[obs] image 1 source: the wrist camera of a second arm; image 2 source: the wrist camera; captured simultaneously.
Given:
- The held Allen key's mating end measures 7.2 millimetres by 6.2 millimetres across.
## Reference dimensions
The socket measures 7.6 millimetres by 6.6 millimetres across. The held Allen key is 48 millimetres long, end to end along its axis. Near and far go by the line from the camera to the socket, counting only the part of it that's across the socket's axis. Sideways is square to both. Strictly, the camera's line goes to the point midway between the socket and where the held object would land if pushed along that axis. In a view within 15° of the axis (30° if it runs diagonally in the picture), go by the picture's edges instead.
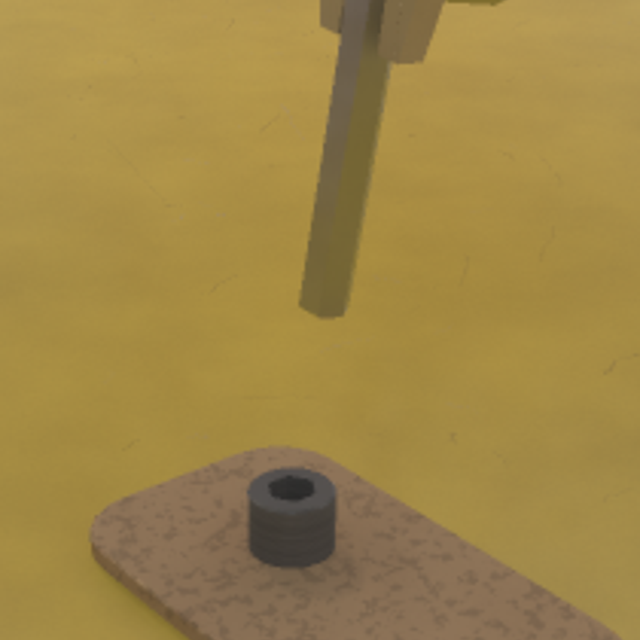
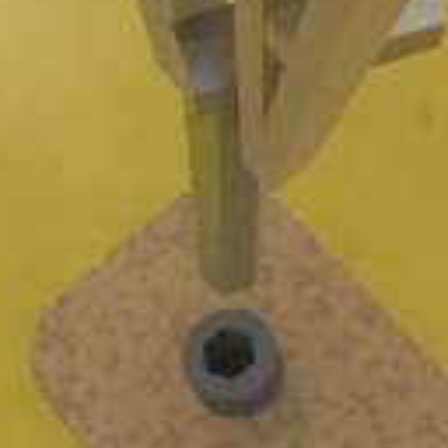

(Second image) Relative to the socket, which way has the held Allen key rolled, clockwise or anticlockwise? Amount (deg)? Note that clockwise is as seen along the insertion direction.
22 degrees clockwise
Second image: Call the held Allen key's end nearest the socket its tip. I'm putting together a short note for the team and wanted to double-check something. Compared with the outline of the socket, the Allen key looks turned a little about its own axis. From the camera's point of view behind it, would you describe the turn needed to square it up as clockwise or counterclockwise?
Counterclockwise
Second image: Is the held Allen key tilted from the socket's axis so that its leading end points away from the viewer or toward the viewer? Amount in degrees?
5 degrees away
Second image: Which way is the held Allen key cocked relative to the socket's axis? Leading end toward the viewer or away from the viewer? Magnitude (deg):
5 degrees away
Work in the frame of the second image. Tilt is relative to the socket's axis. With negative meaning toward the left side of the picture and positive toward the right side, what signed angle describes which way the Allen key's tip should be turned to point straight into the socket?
+7°
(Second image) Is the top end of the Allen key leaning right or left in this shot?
Right.
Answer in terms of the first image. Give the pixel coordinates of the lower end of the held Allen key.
x=323, y=308
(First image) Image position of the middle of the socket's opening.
x=292, y=488
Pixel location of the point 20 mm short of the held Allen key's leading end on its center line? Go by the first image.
x=347, y=167
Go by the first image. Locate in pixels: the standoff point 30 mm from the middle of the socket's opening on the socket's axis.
x=291, y=296
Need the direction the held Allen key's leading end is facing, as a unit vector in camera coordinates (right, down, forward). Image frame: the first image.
[-0.14, 0.82, 0.56]
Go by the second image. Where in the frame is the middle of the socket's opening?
x=228, y=353
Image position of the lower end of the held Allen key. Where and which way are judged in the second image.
x=230, y=267
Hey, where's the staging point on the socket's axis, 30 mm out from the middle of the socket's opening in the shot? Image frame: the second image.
x=188, y=267
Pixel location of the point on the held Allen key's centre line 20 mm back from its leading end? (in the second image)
x=229, y=193
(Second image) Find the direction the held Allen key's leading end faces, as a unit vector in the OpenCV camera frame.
[0.03, 0.19, 0.98]
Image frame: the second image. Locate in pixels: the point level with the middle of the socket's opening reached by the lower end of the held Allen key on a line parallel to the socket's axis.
x=260, y=347
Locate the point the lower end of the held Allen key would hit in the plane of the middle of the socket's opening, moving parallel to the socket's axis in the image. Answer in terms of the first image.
x=321, y=486
